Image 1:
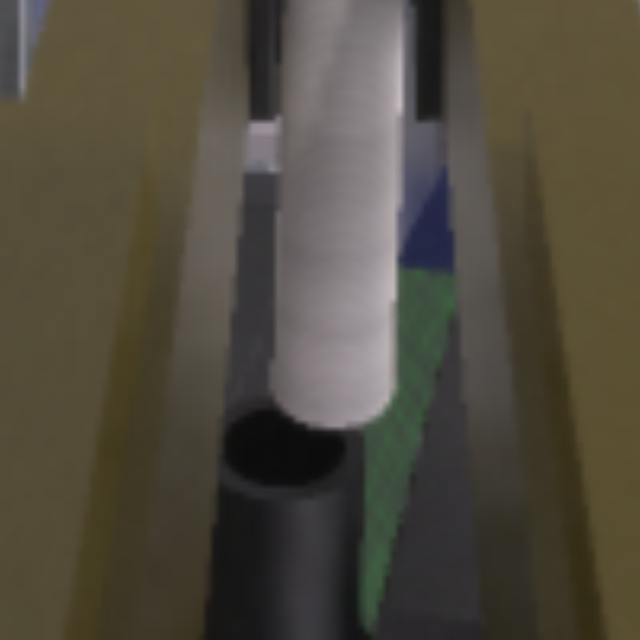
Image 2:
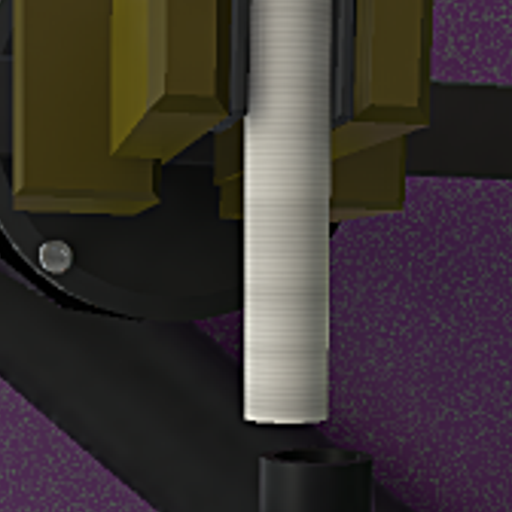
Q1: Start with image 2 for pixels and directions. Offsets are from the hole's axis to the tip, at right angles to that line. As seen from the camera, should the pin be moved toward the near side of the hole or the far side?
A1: far

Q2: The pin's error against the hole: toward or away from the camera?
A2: Toward

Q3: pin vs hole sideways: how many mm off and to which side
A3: 2.8 mm, left

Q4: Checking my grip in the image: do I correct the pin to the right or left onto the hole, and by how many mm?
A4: Right, 2.8 mm
